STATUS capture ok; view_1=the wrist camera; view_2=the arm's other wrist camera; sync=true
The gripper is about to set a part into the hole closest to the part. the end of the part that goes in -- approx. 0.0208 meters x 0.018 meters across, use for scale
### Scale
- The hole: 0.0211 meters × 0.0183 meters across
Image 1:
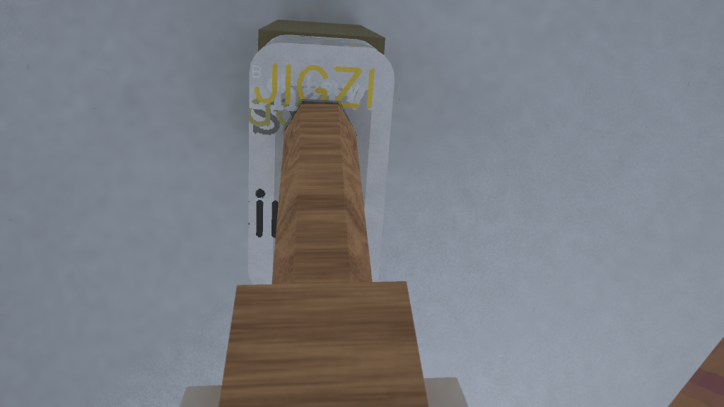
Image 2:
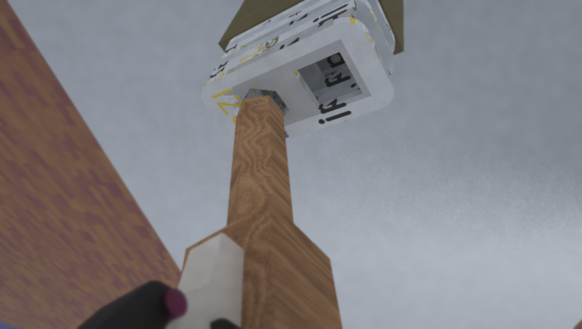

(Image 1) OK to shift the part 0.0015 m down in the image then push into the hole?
No. Tilt the part's rear end 18° up in the image, pivoting on its leading end. Roll it 3° clockwise, as seen from its rear end. Then make that move, and push it straight in.
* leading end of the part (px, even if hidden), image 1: (320, 130)
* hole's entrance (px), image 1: (319, 132)
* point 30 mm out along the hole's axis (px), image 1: (320, 157)
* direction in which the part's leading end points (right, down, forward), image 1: [-0.06, -0.59, 0.80]
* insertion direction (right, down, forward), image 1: [-0.08, -0.32, 0.94]
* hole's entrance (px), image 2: (264, 107)
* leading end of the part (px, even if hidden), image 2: (259, 114)
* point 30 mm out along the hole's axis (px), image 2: (246, 154)
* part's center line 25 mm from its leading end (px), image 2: (259, 146)
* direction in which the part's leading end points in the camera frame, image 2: [-0.06, -0.59, 0.80]
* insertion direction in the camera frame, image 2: [0.19, -0.71, 0.68]
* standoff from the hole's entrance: 0.0042 m
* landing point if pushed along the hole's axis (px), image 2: (261, 108)
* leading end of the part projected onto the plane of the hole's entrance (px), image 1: (320, 127)
